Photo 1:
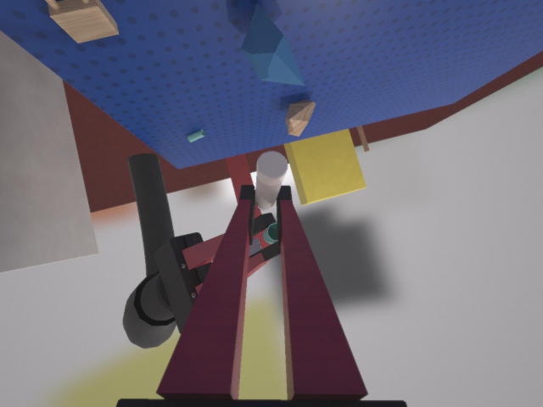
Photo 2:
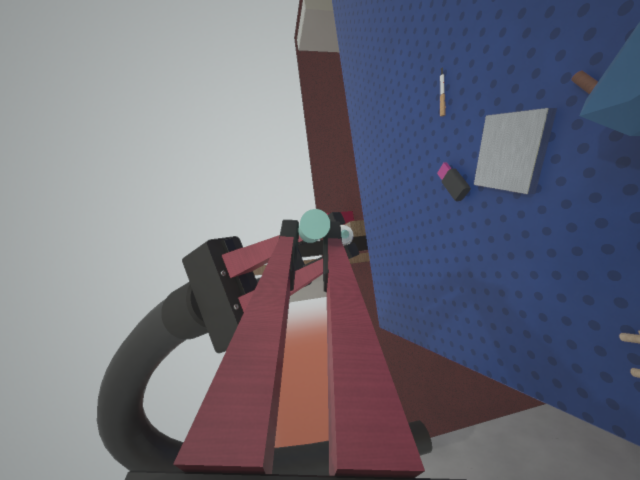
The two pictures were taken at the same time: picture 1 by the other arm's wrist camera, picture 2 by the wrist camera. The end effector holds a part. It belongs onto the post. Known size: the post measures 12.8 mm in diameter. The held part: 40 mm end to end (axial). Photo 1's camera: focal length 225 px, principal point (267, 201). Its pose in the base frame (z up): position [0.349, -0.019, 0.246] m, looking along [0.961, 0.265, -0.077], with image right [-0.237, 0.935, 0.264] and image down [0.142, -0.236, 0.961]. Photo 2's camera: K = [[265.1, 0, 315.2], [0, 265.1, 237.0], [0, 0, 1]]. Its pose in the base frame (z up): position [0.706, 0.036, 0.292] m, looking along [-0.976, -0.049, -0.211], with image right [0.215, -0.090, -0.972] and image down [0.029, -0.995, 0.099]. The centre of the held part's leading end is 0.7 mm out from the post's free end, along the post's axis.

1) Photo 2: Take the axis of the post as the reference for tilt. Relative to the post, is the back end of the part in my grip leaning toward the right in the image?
Yes
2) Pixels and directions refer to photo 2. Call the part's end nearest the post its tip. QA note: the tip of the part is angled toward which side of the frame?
Left
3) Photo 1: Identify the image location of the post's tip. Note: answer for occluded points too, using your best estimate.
(263, 206)
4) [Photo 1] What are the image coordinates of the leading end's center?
(276, 231)
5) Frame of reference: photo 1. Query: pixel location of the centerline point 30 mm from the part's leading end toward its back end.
(272, 234)
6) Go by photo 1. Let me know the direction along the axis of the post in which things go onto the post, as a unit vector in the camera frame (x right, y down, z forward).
[0.08, -0.29, -0.95]
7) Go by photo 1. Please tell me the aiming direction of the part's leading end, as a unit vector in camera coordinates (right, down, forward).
[0.10, -0.23, -0.97]
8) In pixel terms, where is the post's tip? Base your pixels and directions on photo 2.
(346, 233)
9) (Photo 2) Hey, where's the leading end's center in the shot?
(310, 230)
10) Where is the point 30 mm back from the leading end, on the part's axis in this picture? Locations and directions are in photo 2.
(313, 226)
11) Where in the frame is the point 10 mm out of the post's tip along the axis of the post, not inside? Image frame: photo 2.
(348, 231)
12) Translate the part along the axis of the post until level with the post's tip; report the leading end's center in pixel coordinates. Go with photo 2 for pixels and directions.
(310, 230)
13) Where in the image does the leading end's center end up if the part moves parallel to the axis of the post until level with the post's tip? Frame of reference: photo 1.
(276, 231)
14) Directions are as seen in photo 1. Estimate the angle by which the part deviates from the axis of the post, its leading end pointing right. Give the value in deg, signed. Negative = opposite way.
2
